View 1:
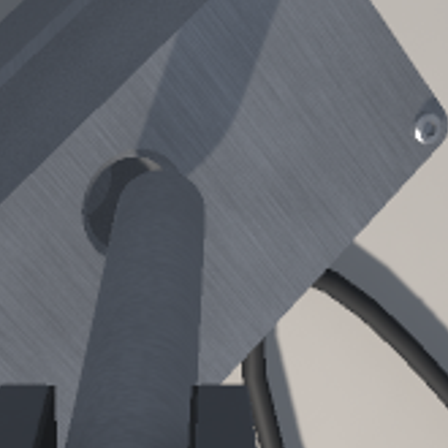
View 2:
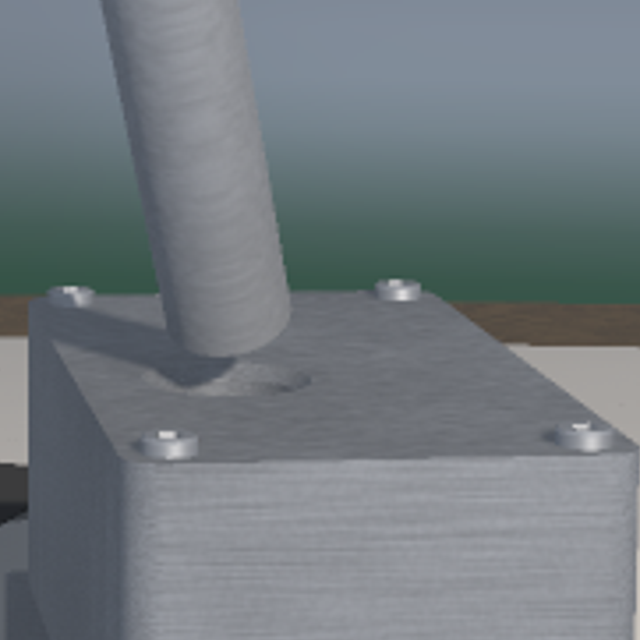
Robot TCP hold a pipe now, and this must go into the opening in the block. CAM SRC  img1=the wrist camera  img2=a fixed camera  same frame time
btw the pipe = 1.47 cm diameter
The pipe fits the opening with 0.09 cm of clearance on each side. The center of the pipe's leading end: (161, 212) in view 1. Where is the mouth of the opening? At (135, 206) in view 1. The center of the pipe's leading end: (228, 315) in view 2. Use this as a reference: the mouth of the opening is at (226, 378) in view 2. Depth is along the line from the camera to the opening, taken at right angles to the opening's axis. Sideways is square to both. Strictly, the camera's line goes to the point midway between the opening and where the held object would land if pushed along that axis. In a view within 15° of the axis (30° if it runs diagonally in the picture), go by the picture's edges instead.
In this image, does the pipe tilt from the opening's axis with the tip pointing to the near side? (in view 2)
no
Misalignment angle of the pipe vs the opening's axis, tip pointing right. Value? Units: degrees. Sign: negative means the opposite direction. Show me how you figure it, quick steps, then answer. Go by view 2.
Tip at (228, 315)
30 mm back along its center line: (190, 110)
If it were straight, that would be at (230, 60)
The difference has a component of 39.4 px left
At about 8.83 px/mm, that's 39.4 / 8.83 = 4.5 mm
Its back end leans asin(4.5 / 30) = 9° that way, so its tip points right
Answer: 9
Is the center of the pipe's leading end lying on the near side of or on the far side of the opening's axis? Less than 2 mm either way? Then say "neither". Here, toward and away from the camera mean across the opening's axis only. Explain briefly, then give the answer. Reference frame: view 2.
View 2: tip at (228, 315), opening at (226, 378)
View 1: tip at (161, 212), opening at (135, 206)
Let g be the gap along the axis, d the offset away from view 2's camera, and s the offset to the right in view 2
s ≈ 0.2 mm
In view 2 it looks 7.4 mm out along the axis: 0.98 g + 0.2 d = 7.4
In view 1 it looks -0.9 mm across the axis (down is positive): -0.84 d + 0.54 s = -0.9
Solving: g = 7.3 mm, d = 1.2 mm
Answer: neither
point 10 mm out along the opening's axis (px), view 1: (162, 218)
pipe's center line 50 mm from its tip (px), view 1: (144, 338)
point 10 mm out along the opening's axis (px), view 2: (227, 294)
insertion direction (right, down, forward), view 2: [0.01, 0.99, 0.15]
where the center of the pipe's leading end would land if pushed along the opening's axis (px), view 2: (227, 376)
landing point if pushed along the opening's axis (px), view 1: (141, 203)
